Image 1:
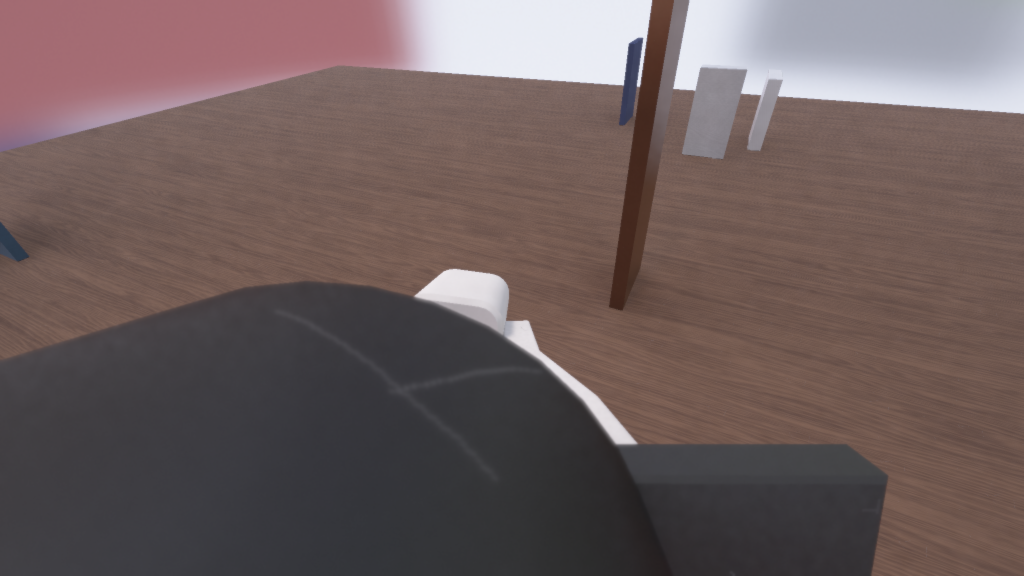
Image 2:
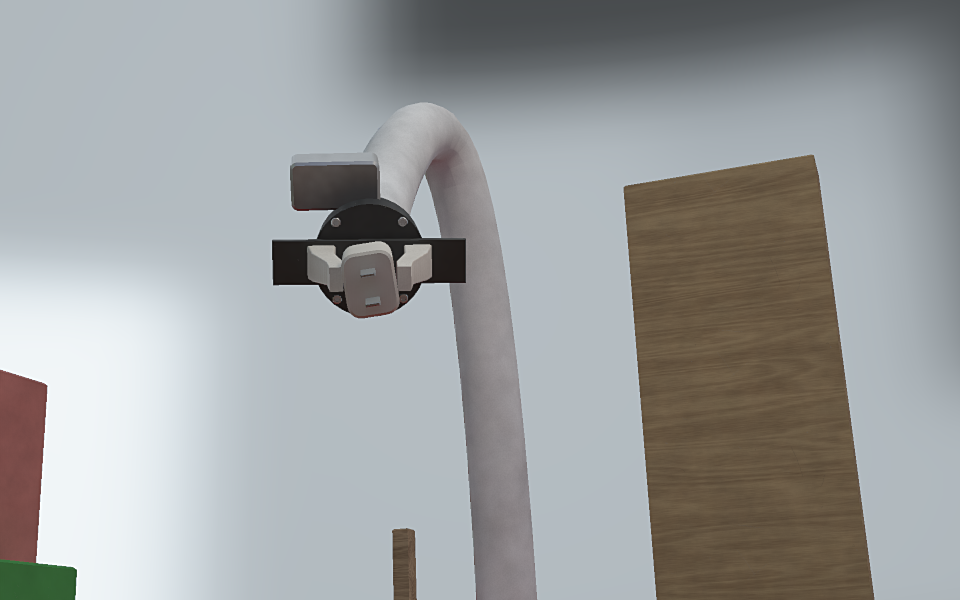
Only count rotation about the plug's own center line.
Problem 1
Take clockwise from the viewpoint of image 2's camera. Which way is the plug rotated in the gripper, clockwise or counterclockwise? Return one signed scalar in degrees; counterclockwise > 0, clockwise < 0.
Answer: 9
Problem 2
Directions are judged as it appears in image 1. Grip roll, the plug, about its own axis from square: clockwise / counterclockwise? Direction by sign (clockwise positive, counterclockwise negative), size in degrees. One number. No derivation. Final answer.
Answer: 9
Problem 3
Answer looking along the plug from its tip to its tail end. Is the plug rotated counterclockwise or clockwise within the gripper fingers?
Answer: Counterclockwise
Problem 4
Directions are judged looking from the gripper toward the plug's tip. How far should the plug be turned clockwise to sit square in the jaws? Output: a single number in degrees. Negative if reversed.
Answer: -9
